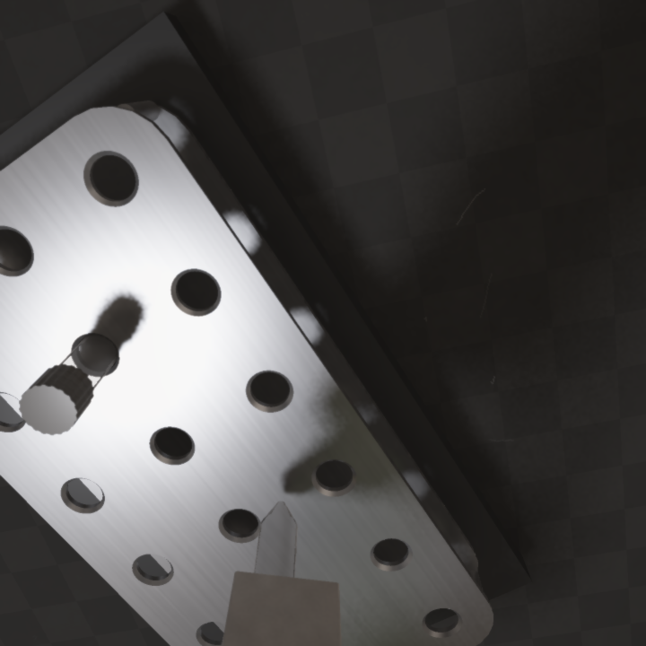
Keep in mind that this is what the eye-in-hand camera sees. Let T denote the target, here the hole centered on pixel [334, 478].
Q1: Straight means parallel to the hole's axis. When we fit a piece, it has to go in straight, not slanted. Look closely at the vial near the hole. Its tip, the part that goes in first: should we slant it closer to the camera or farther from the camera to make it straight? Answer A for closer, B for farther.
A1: B
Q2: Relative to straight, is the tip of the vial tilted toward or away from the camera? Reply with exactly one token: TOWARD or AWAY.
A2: TOWARD
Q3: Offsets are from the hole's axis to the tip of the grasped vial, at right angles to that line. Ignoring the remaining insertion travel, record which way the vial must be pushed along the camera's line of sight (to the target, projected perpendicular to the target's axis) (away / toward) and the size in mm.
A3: Toward, 6.8 mm
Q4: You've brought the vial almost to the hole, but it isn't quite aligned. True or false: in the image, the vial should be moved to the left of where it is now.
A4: False
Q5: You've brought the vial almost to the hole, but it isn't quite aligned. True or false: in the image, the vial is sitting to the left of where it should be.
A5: True
